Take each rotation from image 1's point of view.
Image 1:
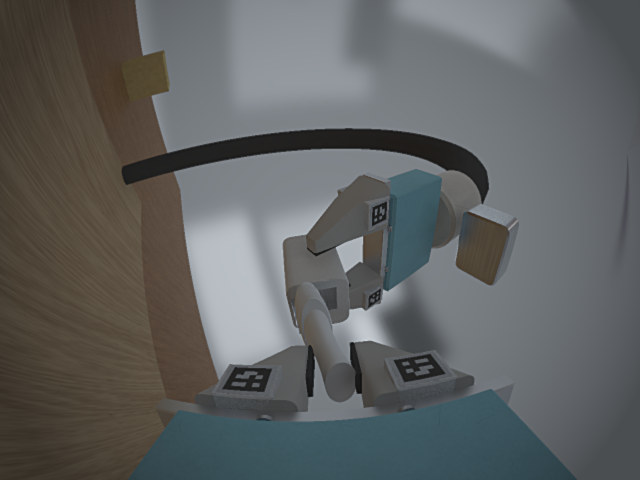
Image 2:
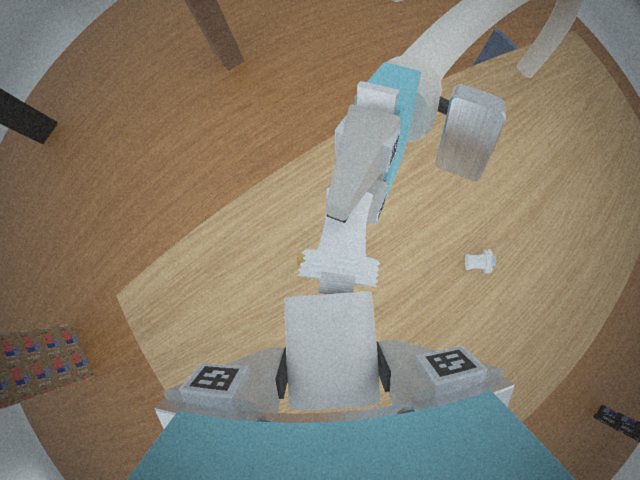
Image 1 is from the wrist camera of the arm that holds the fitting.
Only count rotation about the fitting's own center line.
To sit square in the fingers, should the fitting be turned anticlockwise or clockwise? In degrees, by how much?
3° clockwise
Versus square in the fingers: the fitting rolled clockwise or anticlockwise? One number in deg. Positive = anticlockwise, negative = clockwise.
3
